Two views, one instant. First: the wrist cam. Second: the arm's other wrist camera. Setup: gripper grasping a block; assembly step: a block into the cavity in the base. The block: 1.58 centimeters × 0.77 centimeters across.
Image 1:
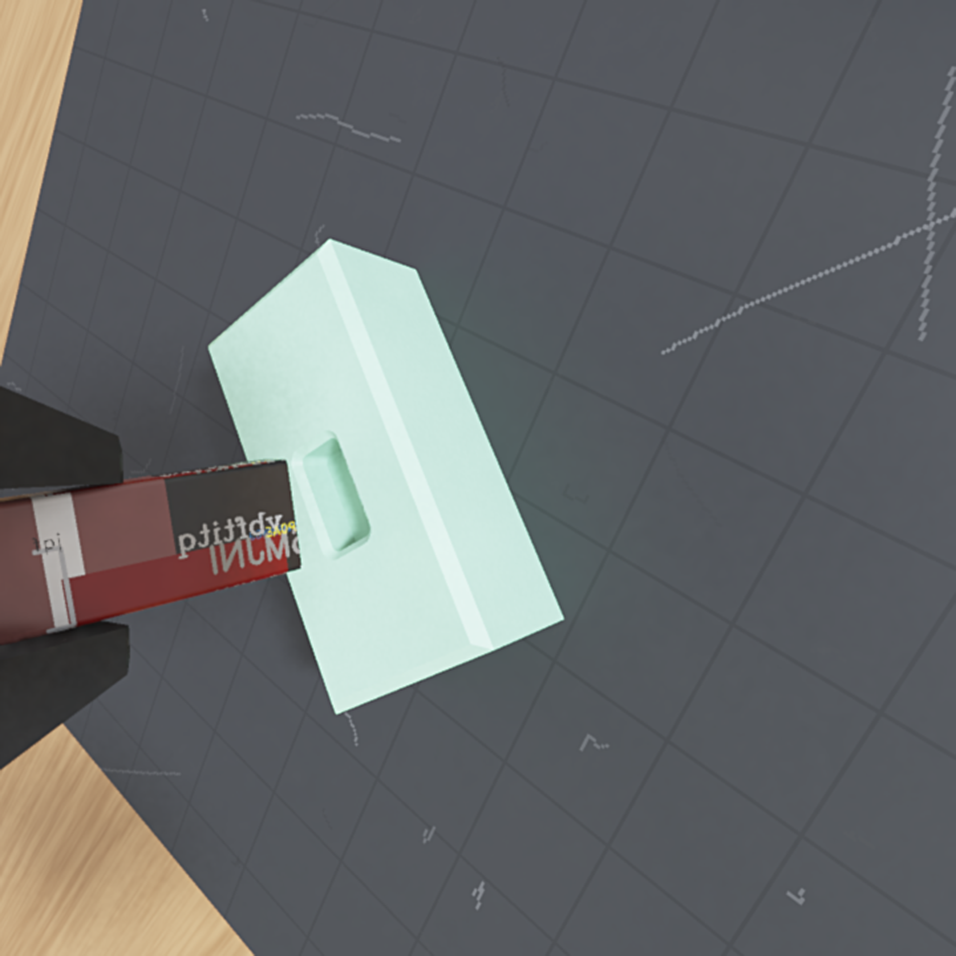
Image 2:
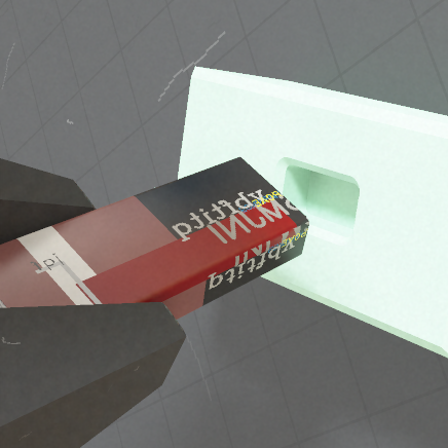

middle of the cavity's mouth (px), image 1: [329, 495]
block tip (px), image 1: [283, 513]
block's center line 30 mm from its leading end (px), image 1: [44, 561]
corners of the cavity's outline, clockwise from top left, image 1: [294, 459], [330, 434], [367, 533], [329, 555]
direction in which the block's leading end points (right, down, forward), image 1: [0.77, -0.16, 0.62]
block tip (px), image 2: [269, 205]
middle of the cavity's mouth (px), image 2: [312, 200]
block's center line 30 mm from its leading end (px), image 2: [59, 298]
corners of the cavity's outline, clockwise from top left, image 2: [281, 162], [355, 185], [346, 240], [273, 213]
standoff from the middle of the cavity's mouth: 10.5 mm
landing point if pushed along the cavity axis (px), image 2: [322, 204]
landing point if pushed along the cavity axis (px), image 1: [334, 508]
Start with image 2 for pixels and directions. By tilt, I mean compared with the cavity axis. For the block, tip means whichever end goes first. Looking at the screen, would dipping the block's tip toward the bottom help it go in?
Yes
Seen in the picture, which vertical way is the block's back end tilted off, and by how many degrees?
Down, 20°
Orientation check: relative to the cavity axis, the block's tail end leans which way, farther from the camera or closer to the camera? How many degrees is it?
farther, 7°
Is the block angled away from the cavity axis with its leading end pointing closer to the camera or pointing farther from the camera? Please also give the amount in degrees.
closer, 7°
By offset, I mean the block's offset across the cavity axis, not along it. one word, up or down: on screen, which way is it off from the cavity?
down
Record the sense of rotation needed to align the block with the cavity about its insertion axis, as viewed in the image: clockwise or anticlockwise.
anticlockwise
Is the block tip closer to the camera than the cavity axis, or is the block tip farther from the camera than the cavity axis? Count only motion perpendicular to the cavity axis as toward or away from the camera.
closer
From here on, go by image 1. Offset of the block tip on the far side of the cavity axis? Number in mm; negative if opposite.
-0.7
